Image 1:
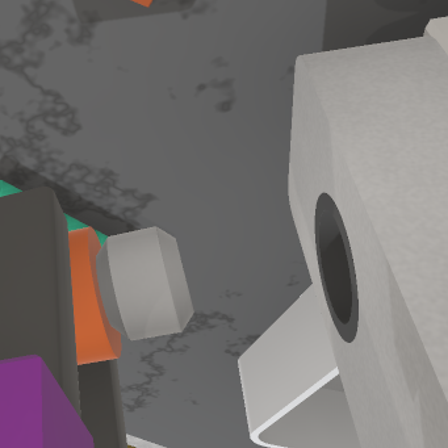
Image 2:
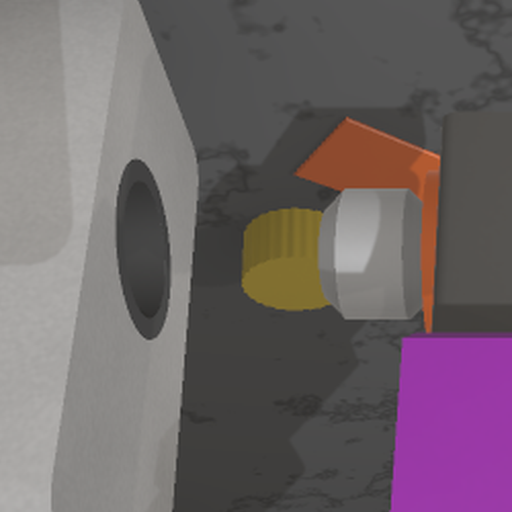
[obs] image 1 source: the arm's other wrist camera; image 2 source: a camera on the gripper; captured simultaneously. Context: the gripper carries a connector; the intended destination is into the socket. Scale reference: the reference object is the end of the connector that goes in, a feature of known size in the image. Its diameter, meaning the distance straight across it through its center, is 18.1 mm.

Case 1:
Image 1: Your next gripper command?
Swing the connector's tail end 8 deg up in the image, pivoting on its tip. Shift the connector 2.2 mm away from the camera. Then push it straight in.
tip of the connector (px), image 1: (184, 274)
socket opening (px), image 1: (334, 265)
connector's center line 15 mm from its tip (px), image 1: (99, 291)
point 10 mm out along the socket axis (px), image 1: (269, 269)
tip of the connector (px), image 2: (328, 254)
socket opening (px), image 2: (145, 249)
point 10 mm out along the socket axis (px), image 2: (222, 245)
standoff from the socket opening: 23.8 mm
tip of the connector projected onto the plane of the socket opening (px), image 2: (148, 264)
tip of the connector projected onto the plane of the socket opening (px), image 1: (337, 265)
